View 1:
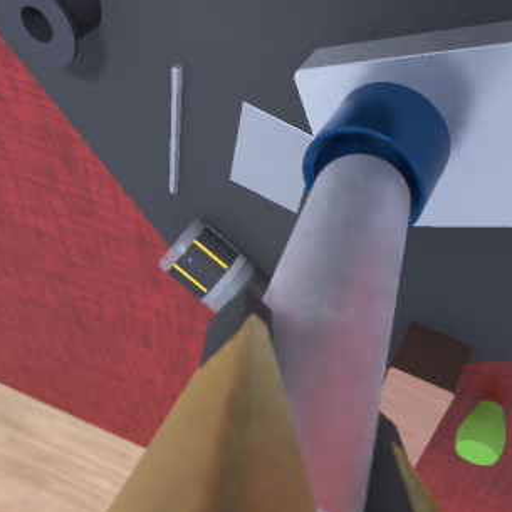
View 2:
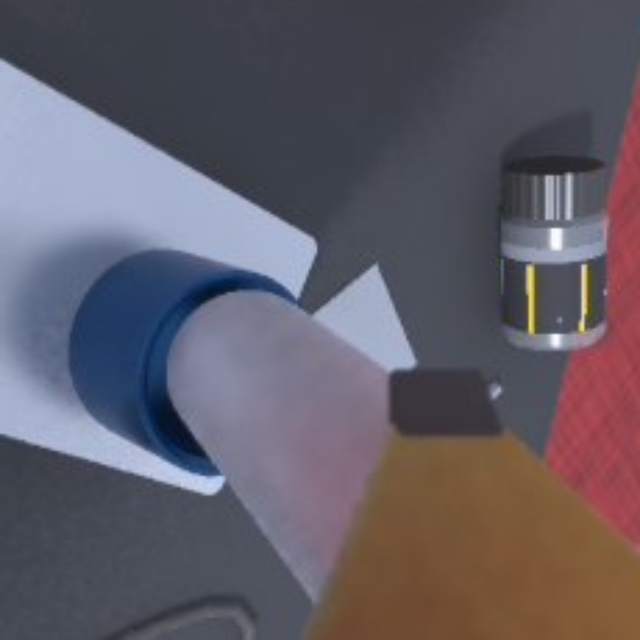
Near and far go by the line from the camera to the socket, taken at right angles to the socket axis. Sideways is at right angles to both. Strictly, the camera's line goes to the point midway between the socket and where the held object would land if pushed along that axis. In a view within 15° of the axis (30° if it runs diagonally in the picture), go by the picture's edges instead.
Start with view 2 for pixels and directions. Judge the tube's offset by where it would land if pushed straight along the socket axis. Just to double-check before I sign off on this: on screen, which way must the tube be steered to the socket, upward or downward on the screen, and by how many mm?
Downward, 2.2 mm
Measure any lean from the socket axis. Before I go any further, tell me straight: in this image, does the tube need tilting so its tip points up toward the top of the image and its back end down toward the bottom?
No
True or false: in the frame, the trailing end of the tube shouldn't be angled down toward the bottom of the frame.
True
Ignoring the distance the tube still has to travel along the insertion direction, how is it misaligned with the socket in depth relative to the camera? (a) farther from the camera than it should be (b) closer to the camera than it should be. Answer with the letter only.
b
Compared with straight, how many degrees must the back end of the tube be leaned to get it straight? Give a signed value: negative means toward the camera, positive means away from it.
+17°
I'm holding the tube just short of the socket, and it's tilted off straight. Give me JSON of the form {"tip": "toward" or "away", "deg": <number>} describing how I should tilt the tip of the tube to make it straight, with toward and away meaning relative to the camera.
{"tip": "toward", "deg": 17}
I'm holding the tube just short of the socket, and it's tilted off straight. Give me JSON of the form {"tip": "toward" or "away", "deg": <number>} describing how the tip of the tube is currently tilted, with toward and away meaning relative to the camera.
{"tip": "away", "deg": 17}
